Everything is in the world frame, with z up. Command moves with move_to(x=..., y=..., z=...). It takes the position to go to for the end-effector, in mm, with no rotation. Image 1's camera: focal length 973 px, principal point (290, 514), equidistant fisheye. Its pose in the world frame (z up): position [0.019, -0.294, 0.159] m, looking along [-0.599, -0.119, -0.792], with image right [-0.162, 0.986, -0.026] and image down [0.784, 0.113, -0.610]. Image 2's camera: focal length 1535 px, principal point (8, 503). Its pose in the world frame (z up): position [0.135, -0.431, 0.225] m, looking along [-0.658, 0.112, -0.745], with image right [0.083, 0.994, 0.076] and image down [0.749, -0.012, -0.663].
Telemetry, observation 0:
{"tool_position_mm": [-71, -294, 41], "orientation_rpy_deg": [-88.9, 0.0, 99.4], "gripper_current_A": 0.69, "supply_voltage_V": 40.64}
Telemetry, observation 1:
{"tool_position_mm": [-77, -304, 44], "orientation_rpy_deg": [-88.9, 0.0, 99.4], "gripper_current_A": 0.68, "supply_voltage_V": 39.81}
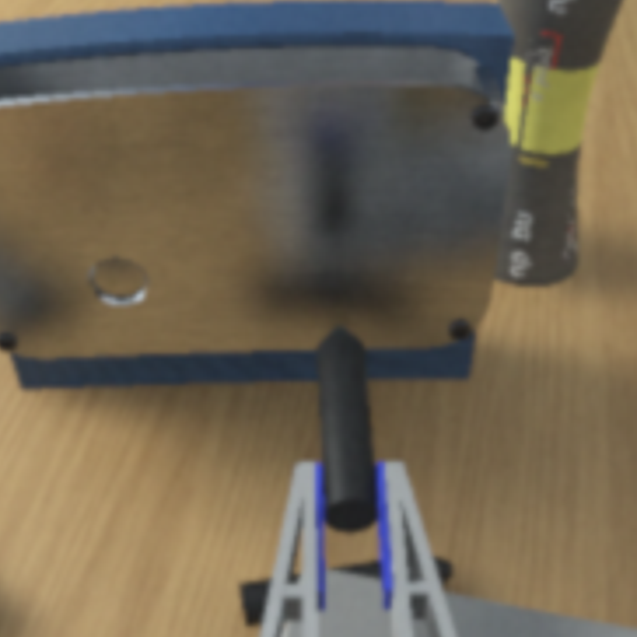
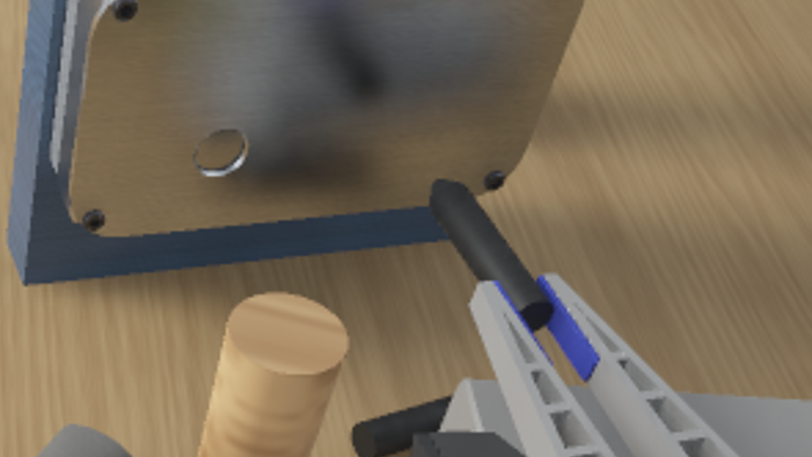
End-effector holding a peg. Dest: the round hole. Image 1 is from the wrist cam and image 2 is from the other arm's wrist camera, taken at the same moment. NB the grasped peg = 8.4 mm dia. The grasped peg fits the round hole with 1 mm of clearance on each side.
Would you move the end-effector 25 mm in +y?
move_to(x=-77, y=-279, z=44)
